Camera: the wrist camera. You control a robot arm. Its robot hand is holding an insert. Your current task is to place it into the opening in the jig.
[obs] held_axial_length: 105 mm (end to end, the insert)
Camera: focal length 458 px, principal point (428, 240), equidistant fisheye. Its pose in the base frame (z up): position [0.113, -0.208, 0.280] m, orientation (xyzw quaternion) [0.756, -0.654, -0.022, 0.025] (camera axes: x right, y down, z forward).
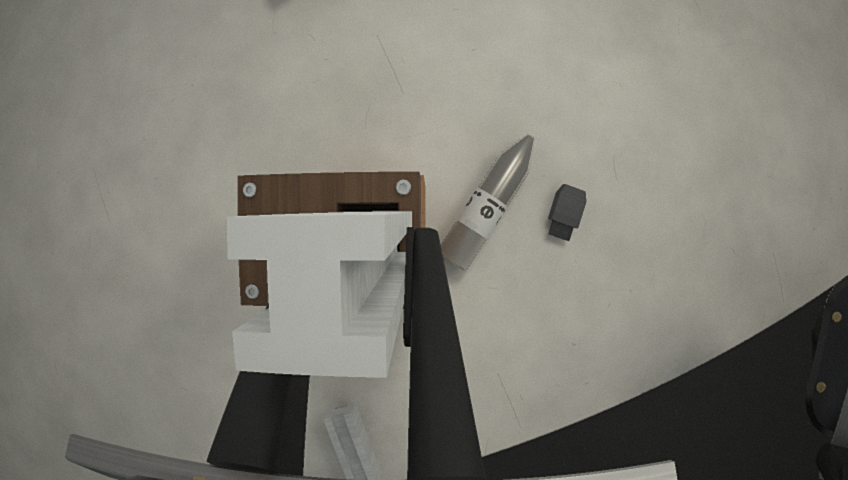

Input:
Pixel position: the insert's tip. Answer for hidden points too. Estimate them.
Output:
(384, 239)
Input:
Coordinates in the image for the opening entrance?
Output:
(367, 234)
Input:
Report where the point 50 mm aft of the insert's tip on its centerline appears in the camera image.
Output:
(365, 253)
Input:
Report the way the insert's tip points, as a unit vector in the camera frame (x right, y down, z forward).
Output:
[-0.01, -0.07, 1.00]
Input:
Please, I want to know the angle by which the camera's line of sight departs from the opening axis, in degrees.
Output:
8°
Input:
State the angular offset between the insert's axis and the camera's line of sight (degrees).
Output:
6°
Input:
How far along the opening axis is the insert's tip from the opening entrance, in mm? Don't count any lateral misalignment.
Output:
Hard to tell from nearly end-on: roughly 0 to 10 mm. A look from the side would settle it.
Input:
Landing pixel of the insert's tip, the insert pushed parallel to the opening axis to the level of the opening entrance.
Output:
(385, 238)
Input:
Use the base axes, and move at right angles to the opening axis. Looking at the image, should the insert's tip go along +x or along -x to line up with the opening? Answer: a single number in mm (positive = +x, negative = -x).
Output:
0.7
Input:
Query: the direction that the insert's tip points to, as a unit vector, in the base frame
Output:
[0.00, 0.01, -1.00]
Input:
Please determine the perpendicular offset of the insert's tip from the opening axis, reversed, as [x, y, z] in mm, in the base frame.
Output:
[0.7, 6.2, 0.0]
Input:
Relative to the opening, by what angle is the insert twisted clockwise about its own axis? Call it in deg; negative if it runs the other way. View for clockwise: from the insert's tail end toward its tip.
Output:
0
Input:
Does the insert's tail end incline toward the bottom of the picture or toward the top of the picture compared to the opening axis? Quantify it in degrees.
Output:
0°
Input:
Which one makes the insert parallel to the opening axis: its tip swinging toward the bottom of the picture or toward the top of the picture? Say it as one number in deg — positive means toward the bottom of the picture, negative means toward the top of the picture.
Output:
0
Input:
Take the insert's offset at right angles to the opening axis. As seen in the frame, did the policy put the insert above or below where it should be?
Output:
Below
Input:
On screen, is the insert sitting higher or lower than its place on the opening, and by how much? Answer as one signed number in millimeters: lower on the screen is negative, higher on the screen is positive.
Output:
-1.6 mm
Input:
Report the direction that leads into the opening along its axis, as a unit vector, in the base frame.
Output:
[0.00, 0.00, -1.00]
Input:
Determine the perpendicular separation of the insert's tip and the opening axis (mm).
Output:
6.2 mm
